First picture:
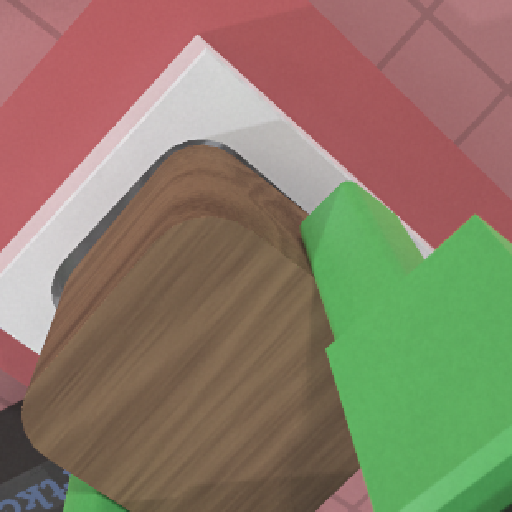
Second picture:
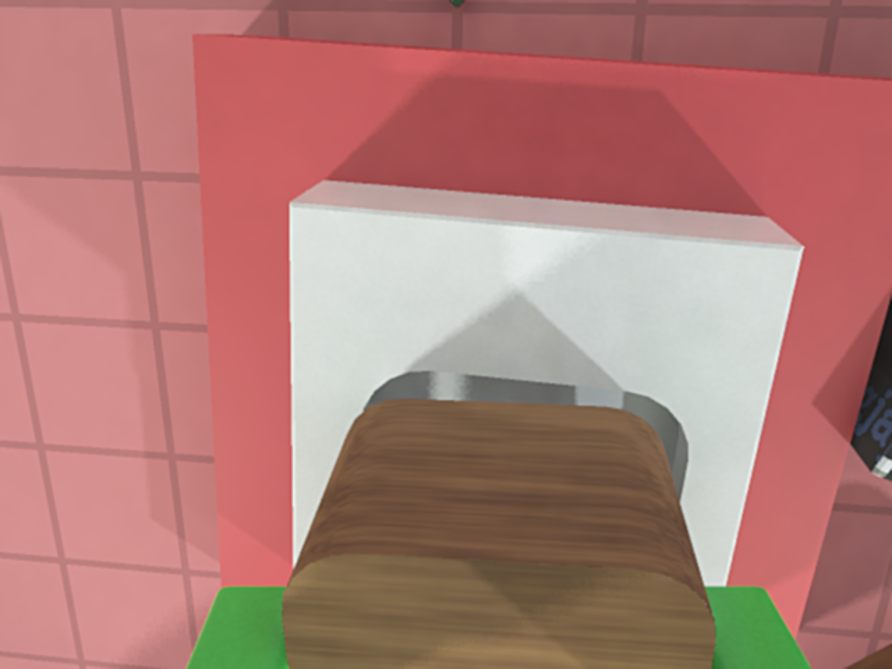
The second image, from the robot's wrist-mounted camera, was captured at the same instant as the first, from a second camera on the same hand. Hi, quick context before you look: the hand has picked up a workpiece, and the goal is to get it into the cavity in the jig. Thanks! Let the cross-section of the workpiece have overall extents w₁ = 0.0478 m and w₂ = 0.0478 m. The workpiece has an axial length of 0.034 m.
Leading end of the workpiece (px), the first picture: (211, 286)
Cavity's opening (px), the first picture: (203, 283)
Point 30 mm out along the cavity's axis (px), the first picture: (222, 380)
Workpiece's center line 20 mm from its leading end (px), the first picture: (216, 345)
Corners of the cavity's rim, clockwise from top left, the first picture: (196, 117), (372, 269), (210, 426), (29, 297)
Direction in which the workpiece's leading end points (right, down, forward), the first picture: [-0.01, -0.25, 0.97]
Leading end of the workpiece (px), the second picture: (500, 535)
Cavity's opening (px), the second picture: (512, 523)
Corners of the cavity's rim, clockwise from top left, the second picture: (361, 363), (700, 398), (648, 667), (355, 628)
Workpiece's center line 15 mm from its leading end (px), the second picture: (496, 604)
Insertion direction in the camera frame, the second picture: [0.12, -0.35, 0.93]
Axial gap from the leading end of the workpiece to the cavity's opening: 3.5 mm
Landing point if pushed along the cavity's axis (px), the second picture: (501, 522)
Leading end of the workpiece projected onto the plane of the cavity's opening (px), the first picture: (209, 277)
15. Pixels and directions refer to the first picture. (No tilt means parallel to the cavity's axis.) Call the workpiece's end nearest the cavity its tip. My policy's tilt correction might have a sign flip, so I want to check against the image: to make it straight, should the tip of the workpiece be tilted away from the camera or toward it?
The tip should be tilted toward the camera.
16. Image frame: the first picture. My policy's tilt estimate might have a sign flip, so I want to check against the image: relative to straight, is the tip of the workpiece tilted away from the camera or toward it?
The tip is tilted away from the camera.
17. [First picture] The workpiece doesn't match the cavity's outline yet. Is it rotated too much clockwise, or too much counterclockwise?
It's rotated too much counterclockwise.
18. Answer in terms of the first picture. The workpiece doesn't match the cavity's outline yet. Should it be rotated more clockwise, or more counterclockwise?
It should be rotated more clockwise.
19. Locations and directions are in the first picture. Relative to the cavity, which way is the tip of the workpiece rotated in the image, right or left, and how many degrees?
Right, 3 degrees
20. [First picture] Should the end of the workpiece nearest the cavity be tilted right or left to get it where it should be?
left
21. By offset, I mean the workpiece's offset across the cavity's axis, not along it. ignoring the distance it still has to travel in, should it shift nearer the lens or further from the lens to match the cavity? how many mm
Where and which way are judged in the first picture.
further from the lens, 1.1 mm
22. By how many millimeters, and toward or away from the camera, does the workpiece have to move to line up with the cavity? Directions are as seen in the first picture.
1.1 mm away from the camera.
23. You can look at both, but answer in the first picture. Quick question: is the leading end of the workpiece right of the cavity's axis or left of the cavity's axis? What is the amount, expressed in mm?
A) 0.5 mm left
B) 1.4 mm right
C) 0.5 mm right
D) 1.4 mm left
B
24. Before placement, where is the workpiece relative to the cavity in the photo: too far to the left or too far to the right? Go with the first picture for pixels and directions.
It's too far to the right.
